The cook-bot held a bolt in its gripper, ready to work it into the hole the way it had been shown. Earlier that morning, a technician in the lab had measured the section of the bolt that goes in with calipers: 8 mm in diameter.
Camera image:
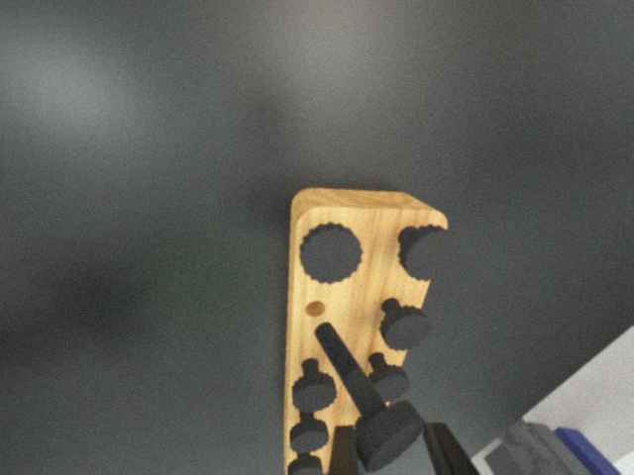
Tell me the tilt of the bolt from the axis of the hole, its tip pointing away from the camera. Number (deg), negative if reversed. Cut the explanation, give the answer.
-6
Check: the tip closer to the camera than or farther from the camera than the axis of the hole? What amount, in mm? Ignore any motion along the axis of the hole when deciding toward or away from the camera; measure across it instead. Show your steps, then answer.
Tip at [322, 329], hole at [315, 309]
Gap along the axis ≈ 9.4 mm
Pushed straight in, it lands at [318, 312]
Its miss has a component of 4.1 px farther from the camera
Scale that way ≈ 1.81 px/mm
Offset = 4.1 / 1.81 = 2.3 mm
Answer: Farther, 2.3 mm
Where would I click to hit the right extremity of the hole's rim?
[325, 306]
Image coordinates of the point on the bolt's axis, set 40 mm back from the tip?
[390, 437]
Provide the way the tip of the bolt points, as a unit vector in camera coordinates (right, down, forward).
[-0.45, -0.45, 0.77]
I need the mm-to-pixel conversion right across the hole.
2.4
